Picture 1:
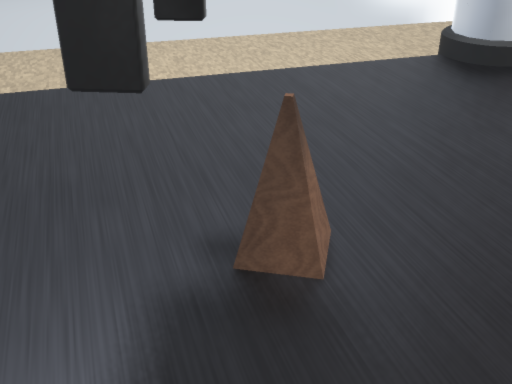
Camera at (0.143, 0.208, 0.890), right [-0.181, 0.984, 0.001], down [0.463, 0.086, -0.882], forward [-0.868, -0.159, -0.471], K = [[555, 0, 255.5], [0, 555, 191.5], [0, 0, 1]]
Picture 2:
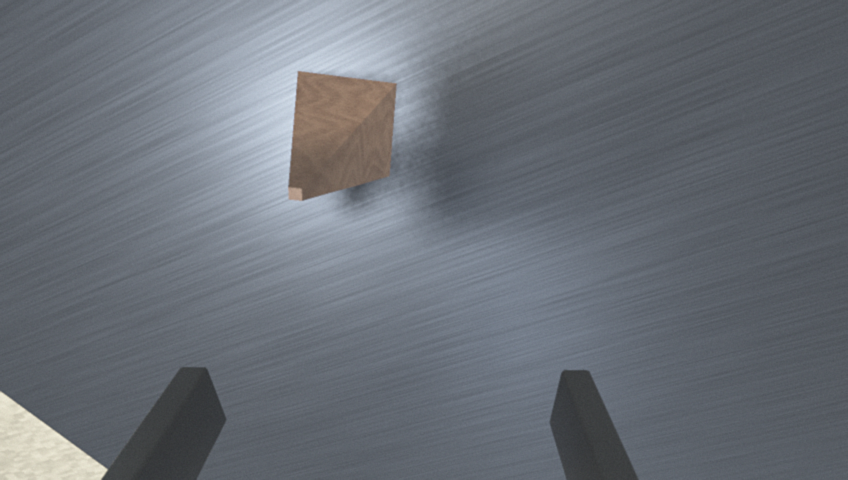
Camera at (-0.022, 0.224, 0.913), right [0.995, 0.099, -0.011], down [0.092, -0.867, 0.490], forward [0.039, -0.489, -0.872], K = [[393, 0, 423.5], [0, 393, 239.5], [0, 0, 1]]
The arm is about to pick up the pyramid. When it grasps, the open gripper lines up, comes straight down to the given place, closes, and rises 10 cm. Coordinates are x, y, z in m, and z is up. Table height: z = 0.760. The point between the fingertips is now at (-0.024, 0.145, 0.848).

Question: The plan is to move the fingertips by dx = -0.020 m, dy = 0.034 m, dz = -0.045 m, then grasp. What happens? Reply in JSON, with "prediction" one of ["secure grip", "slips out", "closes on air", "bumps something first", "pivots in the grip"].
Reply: {"prediction": "secure grip"}

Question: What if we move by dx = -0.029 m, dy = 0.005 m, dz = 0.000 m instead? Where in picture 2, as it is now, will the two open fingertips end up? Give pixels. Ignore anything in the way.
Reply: (92, 368) and (437, 371)

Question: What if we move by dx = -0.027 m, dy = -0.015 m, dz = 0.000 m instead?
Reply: (123, 424) and (435, 426)
